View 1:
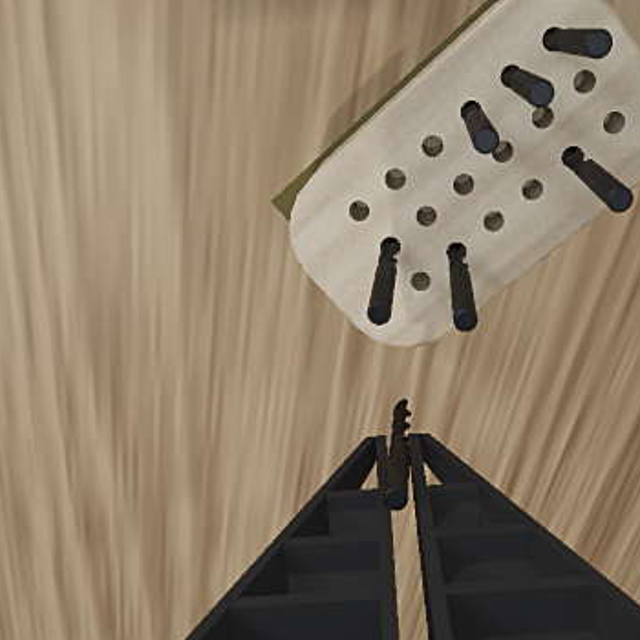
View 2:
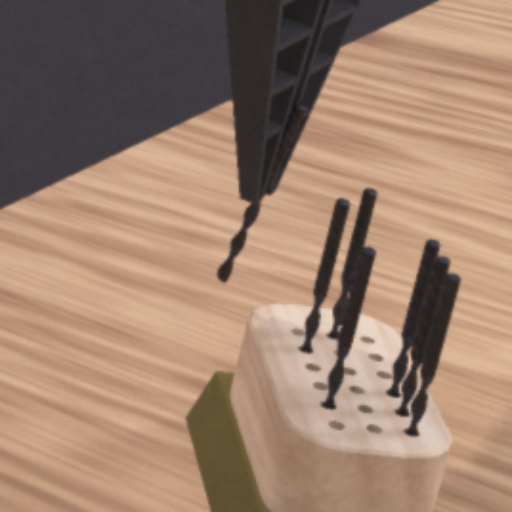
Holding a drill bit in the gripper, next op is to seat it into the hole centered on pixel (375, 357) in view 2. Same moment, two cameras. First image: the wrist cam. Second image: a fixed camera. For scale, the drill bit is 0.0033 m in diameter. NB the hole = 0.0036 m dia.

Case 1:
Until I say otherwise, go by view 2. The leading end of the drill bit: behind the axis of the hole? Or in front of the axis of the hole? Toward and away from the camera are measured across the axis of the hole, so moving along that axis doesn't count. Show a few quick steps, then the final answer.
Leading end at (221, 278), hole at (375, 357)
Gap along the axis ≈ 2.7 mm
Pushed straight in, it lands at (218, 289)
Its miss has a component of 28.1 px away from the viewer
Scale that way ≈ 1.83 px/mm
Offset = 28.1 / 1.83 = 15.4 mm
Answer: Behind
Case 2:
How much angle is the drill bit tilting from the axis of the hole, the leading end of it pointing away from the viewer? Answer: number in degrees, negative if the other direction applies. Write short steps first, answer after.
If it were straight, the drill bit would be seen about 66° from end-on
It's seen about 61° from end-on
Its rear end leans 66 - 61 = 5° toward the viewer, so its leading end points away from the viewer
Answer: 5
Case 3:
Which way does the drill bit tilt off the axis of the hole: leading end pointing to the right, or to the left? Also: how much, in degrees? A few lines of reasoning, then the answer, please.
Leading end at (221, 278)
30 mm back along its center line: (270, 172)
If it were straight, that would be at (249, 161)
The difference has a component of 22.8 px to the right
At about 4.36 px/mm, that's 22.8 / 4.36 = 5.2 mm
Its rear end leans asin(5.2 / 30) = 10° that way, so its leading end points to the left
Answer: 10° left
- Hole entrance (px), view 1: (395, 179)
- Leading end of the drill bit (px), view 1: (402, 406)
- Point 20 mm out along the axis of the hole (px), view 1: (390, 202)
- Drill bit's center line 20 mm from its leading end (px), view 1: (400, 436)
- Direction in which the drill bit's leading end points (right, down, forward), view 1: [0.03, -0.23, 0.97]
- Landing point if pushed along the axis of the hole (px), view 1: (403, 400)
